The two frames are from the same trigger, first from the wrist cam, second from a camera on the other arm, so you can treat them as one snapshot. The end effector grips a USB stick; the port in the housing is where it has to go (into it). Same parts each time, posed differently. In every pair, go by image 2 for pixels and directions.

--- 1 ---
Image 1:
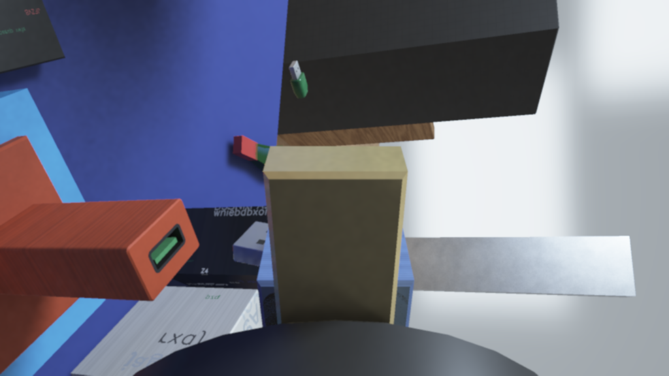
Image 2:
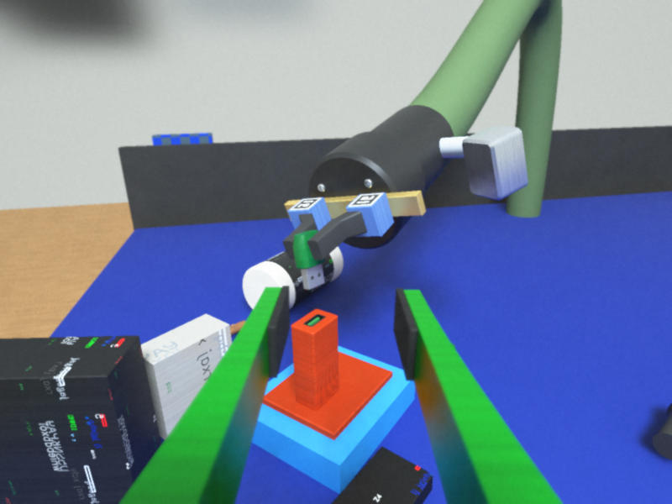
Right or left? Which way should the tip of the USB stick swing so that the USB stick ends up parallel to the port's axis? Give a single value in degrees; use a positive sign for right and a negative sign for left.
-7
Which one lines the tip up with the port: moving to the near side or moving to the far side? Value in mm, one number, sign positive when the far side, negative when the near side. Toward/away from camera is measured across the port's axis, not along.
+2
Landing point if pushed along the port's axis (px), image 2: (315, 321)

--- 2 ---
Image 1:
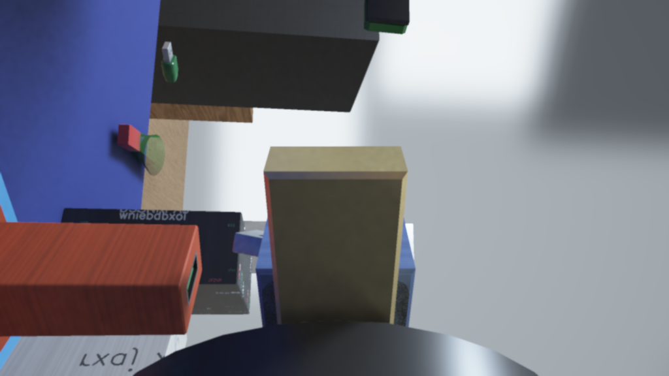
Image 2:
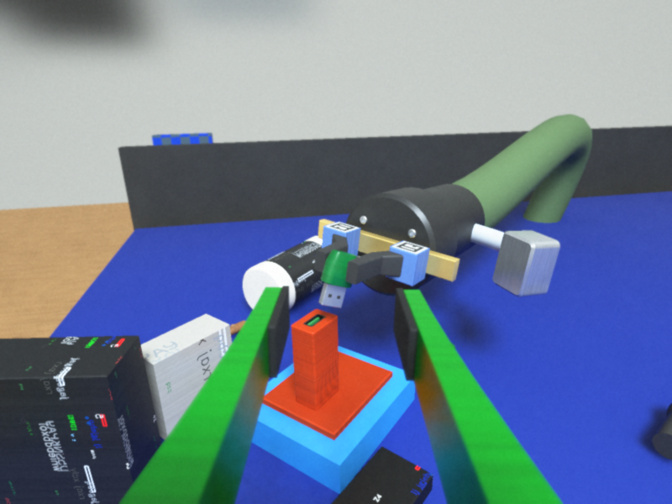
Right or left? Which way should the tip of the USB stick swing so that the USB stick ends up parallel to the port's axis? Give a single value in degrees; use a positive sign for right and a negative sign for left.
+17
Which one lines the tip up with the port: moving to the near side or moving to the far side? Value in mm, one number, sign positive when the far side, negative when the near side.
+8
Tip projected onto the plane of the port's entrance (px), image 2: (330, 326)
